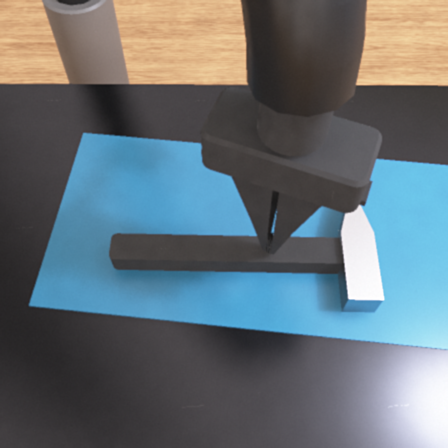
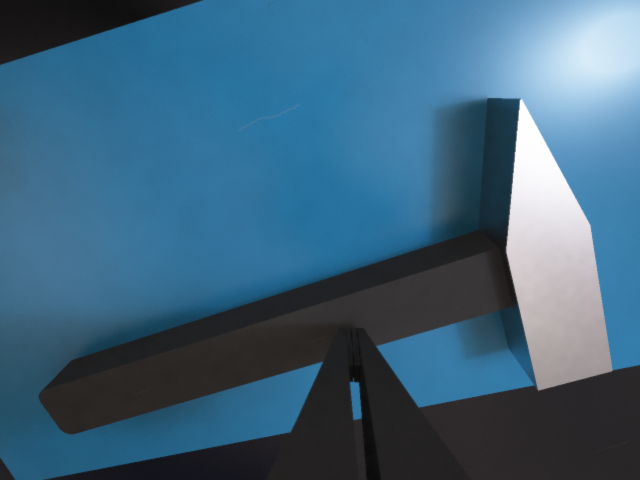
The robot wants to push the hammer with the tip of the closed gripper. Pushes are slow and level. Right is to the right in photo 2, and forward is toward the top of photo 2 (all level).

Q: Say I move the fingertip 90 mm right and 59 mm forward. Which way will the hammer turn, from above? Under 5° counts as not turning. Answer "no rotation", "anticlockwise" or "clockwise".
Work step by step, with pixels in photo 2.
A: The push goes from (350, 335) to (605, 196).
In photo 2, it goes mostly right.
The center of mass is at (505, 275). Projected to the push's height, it's at (516, 288).
The push's line passes above the center of mass.
Pushing right, above the center of mass, turns it clockwise.
Answer: clockwise
